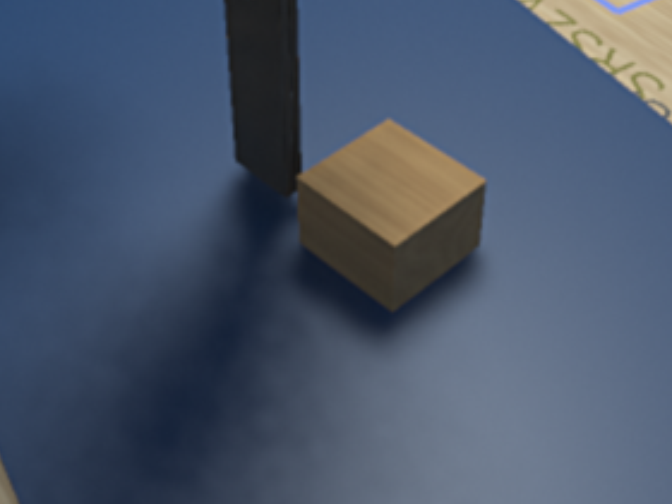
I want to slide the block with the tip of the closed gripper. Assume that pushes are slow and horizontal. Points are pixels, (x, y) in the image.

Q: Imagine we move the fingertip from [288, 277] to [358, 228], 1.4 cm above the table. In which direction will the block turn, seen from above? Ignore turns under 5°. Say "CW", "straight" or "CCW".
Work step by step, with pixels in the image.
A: In the image, it goes mostly right.
The center of mass is at [390, 211]. Projected to the push's height, it's at [390, 205].
The push's line passes through the center of mass.
Pushing right, through the center of mass, slides it with almost no turn.
Answer: straight
